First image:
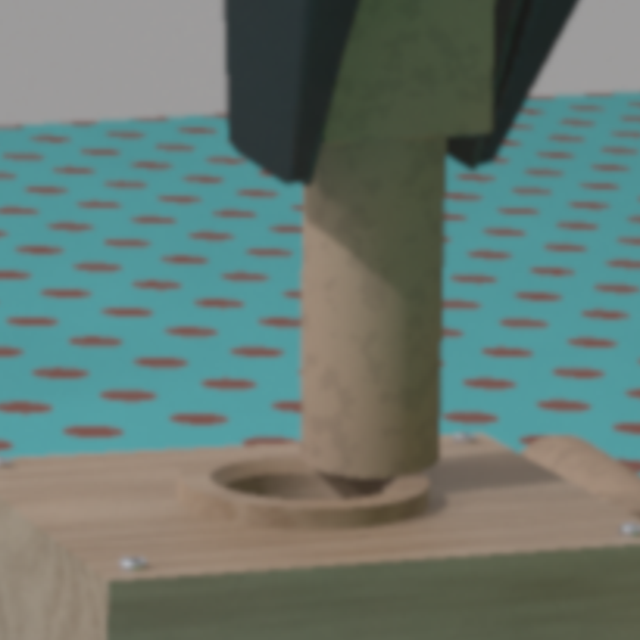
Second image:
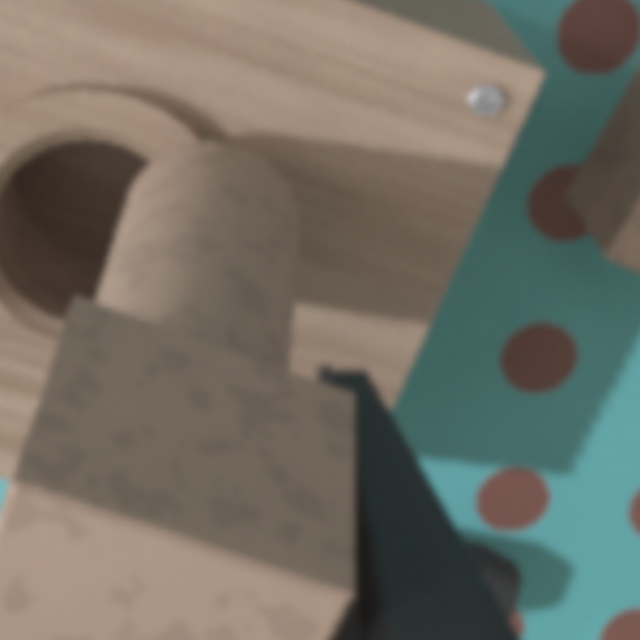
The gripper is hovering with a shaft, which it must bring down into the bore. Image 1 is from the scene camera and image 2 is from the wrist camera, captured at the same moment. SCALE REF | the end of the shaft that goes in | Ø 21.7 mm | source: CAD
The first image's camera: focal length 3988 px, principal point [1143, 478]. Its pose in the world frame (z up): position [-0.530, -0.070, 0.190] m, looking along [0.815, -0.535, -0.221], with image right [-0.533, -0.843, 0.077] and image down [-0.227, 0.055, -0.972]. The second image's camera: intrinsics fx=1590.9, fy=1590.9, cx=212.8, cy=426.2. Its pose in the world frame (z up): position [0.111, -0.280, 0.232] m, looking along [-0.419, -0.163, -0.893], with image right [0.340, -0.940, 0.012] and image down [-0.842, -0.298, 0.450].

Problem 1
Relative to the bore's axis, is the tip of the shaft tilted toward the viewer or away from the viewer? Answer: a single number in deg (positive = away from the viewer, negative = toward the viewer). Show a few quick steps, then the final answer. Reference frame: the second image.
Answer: Tip at [211, 224]
50 mm back along its center line: [173, 431]
If it were straight, that would be at [217, 400]
The difference has a component of 35.2 px away from the viewer
At about 9.33 px/mm, that's 35.2 / 9.33 = 3.8 mm
Its back end leans asin(3.8 / 50) = 4° that way, so its tip points toward the viewer
Final answer: -4
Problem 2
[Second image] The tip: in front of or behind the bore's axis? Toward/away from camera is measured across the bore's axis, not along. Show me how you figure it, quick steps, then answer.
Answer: The second image: tip at [211, 224], bore at [88, 240]
The first image: tip at [370, 455], bore at [304, 478]
Let g be the gap along the axis, d the offset away from the second image's camera, and s the offset to the right in the second image
s ≈ 15.2 mm
In the second image it looks -4.5 mm out along the axis: 0.35 g + 0.93 d - 0.1 s = -4.5
In the first image it looks 4.1 mm out along the axis: 0.97 g - 0.19 d + 0.14 s = 4.1
Solving: g = 1.3 mm, d = -3.7 mm
Final answer: in front
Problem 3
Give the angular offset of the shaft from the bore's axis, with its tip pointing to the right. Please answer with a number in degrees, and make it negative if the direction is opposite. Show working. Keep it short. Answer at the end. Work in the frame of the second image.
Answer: Tip at [211, 224]
50 mm back along its center line: [173, 431]
If it were straight, that would be at [217, 400]
The difference has a component of 41.7 px to the left
At about 10.39 px/mm, that's 41.7 / 10.39 = 4.0 mm
Its back end leans asin(4.0 / 50) = 5° that way, so its tip points to the right
Final answer: 5
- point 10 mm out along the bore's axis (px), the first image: [306, 416]
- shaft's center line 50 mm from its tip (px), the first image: [375, 150]
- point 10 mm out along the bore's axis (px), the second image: [83, 269]
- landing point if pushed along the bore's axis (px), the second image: [211, 221]
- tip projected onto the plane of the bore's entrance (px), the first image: [370, 463]
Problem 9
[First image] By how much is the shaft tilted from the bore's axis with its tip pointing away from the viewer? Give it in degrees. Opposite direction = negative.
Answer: 6
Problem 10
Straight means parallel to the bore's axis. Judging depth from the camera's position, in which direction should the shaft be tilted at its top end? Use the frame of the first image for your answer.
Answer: Away from the camera's position
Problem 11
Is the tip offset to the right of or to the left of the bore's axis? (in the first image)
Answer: right
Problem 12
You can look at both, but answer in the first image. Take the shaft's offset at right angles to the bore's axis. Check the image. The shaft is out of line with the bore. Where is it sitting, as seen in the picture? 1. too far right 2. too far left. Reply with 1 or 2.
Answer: 1
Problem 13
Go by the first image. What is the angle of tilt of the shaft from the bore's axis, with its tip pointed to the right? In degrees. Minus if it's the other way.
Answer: 1
